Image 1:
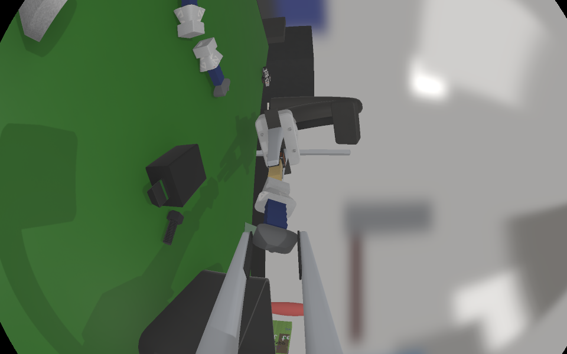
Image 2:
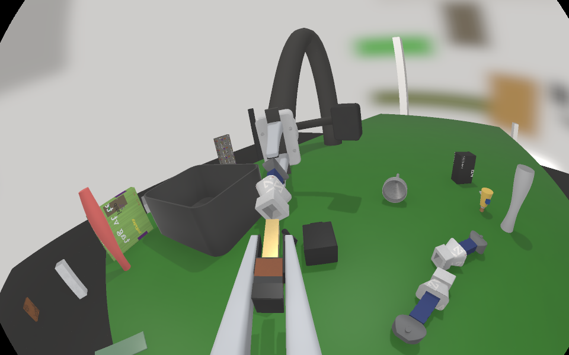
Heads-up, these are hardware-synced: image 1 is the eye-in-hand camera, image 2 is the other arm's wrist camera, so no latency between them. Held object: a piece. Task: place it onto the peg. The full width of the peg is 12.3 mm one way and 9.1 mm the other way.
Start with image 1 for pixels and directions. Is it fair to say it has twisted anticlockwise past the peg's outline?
No

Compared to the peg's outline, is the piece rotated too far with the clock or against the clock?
with

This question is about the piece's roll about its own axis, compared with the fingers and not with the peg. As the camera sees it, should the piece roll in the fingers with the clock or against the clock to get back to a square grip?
against the clock

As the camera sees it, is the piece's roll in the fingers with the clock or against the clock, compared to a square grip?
with the clock

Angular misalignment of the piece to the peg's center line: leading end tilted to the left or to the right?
left

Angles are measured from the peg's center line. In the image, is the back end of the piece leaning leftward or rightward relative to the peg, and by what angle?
Rightward, 2°
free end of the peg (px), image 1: [274, 179]
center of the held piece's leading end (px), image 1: [275, 187]
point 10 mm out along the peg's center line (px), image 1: [274, 184]
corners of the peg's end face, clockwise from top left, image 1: [267, 176], [280, 174], [281, 182], [269, 184]
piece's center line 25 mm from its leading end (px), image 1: [275, 203]
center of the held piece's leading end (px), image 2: [272, 212]
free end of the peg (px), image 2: [273, 225]
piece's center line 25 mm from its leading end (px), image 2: [273, 193]
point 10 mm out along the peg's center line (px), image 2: [273, 216]
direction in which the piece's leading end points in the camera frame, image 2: [0.02, 0.54, -0.84]
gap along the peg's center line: 13.9 mm
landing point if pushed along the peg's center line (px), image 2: [271, 224]
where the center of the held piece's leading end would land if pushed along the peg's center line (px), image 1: [276, 180]
